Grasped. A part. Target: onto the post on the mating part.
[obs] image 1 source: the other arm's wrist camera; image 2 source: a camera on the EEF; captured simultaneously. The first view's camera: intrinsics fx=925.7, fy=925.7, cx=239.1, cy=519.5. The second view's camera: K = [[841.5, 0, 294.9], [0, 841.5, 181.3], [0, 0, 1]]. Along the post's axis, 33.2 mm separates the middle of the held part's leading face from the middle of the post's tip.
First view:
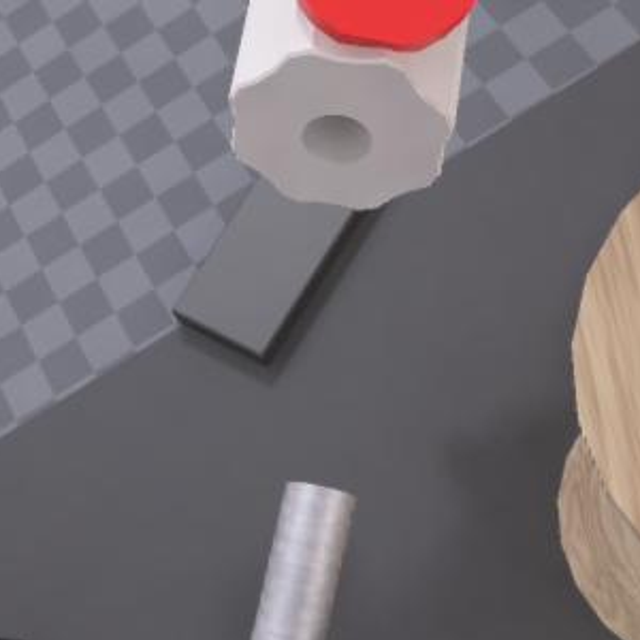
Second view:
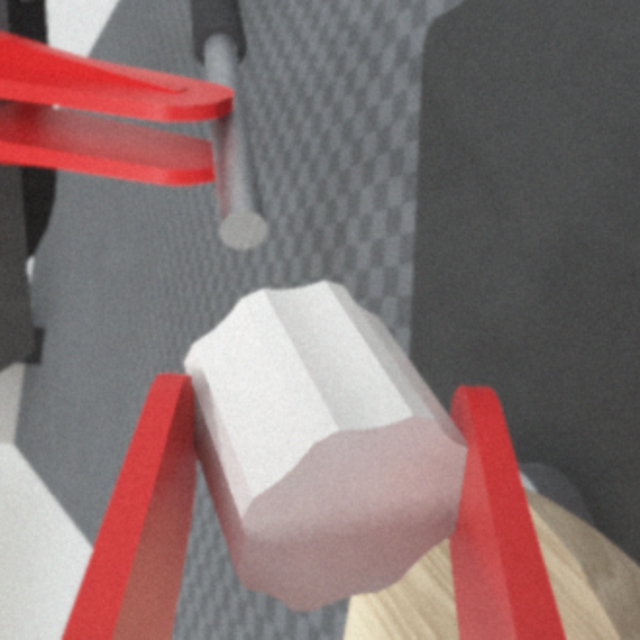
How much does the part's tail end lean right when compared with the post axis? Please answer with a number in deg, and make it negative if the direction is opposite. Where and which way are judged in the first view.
-3
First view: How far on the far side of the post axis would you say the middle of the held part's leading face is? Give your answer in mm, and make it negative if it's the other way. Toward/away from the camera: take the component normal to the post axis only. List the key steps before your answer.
The first view: leading end at (337, 140), post at (321, 490)
The second view: leading end at (283, 368), post at (243, 230)
Let g be the gap along the axis, d the offset away from the first view's camera, and s the offset to the right in the first view
s ≈ -5.7 mm
In the first view it looks 32.8 mm out along the axis: 0.99 g - 0.12 d = 32.8
In the second view it looks 2.3 mm across the axis (right is positive): 0.99 d - 0.14 s = 2.3
Solving: g = 33.3 mm, d = 1.5 mm
=> +1.5
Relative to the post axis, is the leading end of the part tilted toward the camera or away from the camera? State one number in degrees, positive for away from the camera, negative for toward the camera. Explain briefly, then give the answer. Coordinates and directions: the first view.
Leading end at (337, 140)
10 mm back along its center line: (351, 56)
If it were straight, that would be at (359, 41)
The difference has a component of 13.2 px away from the camera
At about 6.08 px/mm, that's 13.2 / 6.08 = 2.2 mm
Its tail end leans asin(2.2 / 10) = 13° that way, so its leading end points toward the camera
=> -13
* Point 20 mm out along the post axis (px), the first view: (368, 280)
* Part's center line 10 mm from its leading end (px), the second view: (319, 438)
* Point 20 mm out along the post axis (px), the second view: (255, 326)
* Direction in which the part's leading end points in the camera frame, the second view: [-0.34, -0.46, 0.82]
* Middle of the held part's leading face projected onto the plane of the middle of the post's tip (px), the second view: (256, 195)
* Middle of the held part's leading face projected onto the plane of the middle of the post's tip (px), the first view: (260, 479)
